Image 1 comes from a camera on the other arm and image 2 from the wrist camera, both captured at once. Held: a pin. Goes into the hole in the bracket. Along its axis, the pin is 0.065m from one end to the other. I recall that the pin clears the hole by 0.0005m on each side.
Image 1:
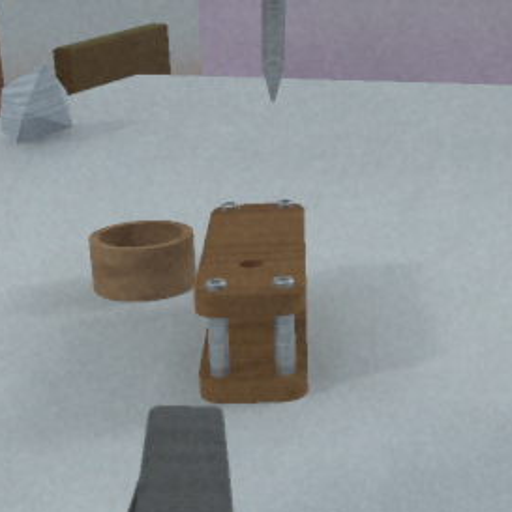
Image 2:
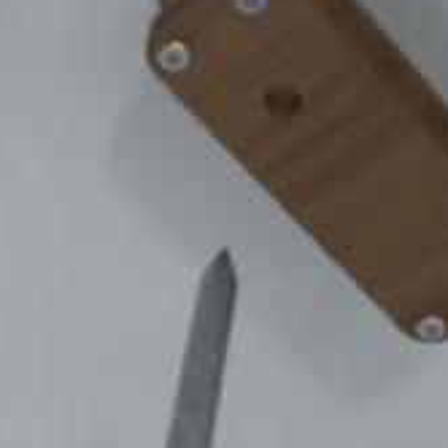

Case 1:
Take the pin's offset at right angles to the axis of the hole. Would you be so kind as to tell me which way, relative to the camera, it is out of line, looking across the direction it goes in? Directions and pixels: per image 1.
Toward the camera
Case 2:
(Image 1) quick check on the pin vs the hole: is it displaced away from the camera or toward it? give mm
toward the camera, 4.2 mm
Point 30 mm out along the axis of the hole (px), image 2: (281, 203)
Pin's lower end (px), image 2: (225, 249)
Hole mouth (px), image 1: (251, 264)
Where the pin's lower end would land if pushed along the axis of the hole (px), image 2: (236, 106)
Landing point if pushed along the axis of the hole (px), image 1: (277, 267)
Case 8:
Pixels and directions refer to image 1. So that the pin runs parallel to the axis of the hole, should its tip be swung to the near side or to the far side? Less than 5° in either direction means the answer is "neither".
neither
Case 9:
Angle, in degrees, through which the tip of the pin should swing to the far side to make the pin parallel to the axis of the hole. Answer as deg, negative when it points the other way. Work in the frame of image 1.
-3
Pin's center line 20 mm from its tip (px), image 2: (208, 338)
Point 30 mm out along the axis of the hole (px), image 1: (246, 143)
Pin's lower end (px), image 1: (273, 101)
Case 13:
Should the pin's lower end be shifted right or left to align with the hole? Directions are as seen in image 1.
Left
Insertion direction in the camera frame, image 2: [0.10, -0.57, 0.82]
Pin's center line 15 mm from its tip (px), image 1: (273, 34)
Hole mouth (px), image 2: (282, 101)
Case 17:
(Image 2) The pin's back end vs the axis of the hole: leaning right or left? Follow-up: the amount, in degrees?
Left, 4°
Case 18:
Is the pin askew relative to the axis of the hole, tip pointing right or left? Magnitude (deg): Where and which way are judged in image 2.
Right, 4°
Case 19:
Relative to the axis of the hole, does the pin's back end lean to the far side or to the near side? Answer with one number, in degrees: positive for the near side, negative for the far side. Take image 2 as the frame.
1
